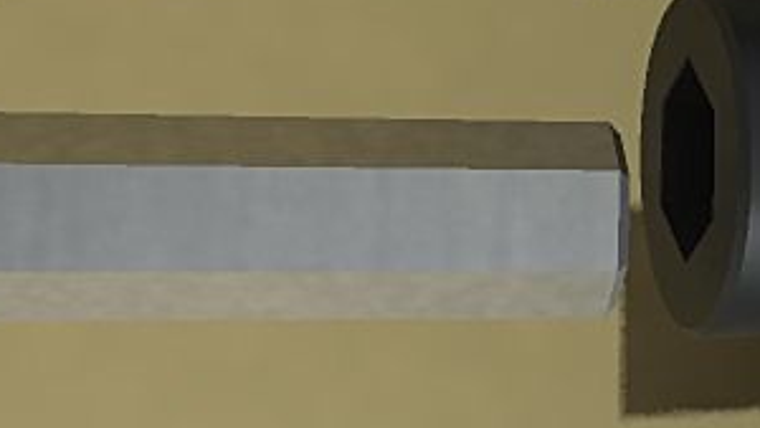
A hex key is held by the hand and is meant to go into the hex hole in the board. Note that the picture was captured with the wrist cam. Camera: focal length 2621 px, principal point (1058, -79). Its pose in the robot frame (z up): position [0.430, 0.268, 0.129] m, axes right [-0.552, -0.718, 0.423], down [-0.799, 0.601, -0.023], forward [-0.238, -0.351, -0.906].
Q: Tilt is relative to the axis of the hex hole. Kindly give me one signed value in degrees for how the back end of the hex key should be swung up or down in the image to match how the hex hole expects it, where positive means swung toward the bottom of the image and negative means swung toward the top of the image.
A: +2°
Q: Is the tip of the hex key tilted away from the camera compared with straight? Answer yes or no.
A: no
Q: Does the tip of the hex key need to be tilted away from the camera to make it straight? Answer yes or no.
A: yes
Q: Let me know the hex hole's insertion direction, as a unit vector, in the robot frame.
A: [-0.61, -0.79, 0.00]
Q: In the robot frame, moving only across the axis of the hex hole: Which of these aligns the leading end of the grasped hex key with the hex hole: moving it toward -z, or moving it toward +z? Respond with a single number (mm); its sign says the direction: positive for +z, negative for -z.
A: 0.2
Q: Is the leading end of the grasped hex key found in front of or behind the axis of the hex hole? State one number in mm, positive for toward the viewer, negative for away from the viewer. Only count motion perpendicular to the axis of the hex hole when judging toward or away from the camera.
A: -0.4
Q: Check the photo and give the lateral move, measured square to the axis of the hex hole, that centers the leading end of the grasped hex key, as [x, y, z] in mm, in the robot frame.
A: [2.0, -1.5, 0.2]
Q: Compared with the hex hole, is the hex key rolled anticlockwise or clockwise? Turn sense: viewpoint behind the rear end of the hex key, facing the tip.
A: Anticlockwise
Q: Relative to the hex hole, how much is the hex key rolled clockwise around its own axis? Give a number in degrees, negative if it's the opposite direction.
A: -4
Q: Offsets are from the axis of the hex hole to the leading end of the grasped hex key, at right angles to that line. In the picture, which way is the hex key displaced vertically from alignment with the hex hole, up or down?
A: Down
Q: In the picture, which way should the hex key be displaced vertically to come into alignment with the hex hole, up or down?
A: Up
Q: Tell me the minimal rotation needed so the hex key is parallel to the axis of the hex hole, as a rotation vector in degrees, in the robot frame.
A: [6, -5, 1]
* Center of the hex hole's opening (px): (686, 159)
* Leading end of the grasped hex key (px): (618, 219)
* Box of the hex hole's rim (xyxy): [660, 61, 714, 258]
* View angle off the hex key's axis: 82 degrees
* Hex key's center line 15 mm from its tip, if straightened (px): (253, 231)
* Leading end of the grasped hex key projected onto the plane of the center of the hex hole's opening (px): (684, 217)
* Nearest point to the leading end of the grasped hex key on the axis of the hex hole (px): (620, 161)
